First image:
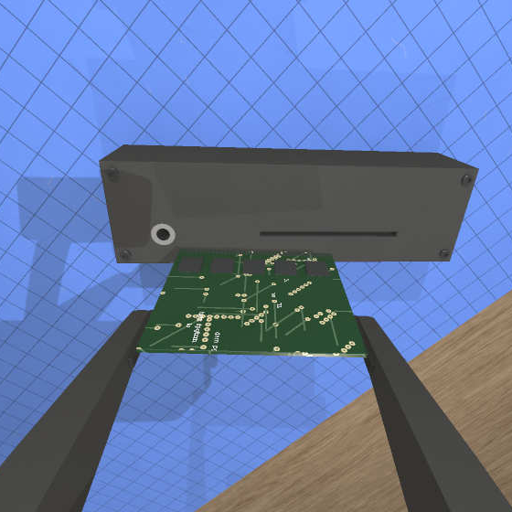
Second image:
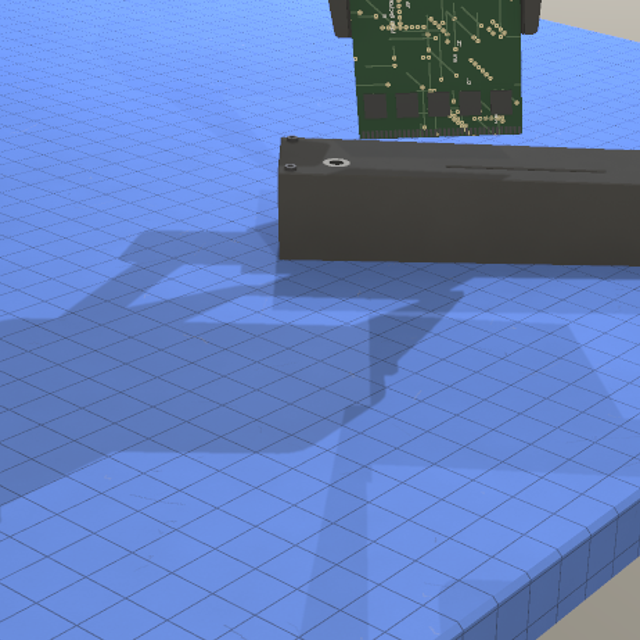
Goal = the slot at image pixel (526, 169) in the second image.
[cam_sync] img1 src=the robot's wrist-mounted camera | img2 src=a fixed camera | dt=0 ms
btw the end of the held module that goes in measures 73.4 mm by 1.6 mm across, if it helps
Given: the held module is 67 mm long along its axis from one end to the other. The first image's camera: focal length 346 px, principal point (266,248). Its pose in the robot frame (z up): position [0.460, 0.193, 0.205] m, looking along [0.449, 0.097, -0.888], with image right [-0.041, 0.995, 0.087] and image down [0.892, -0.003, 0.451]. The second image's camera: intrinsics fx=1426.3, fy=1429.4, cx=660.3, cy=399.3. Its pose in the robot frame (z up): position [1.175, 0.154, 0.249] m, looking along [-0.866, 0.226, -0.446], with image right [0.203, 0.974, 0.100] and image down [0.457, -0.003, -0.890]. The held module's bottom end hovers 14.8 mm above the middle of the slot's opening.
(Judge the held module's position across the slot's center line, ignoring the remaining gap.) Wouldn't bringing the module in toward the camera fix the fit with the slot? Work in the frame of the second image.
No

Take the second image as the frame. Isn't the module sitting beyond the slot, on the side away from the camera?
No

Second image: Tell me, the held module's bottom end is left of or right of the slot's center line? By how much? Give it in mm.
Left, 39.6 mm

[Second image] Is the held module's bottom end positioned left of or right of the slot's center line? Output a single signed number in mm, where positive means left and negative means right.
+39.6

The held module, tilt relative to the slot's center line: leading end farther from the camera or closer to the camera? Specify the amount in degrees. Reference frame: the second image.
Farther, 2°

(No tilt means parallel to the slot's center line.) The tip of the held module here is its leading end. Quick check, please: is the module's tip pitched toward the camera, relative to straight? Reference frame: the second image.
No

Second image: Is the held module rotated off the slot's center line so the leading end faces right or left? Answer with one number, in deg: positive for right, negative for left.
+4

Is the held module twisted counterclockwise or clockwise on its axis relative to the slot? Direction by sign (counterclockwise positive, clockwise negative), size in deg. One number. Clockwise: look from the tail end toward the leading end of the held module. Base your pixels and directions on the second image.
0
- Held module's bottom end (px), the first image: (256,252)
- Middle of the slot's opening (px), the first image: (329,234)
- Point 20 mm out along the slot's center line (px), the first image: (340,251)
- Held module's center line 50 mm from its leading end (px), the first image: (254,319)
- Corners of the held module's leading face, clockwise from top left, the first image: (183,248), (328,253), (327,255), (183,251)
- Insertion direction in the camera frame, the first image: [-0.09, -0.45, 0.89]
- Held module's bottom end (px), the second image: (441,136)
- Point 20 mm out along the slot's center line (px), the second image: (529,127)
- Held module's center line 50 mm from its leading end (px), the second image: (436,26)
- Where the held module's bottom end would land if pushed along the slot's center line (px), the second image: (440,167)
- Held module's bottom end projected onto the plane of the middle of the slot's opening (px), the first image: (254,239)
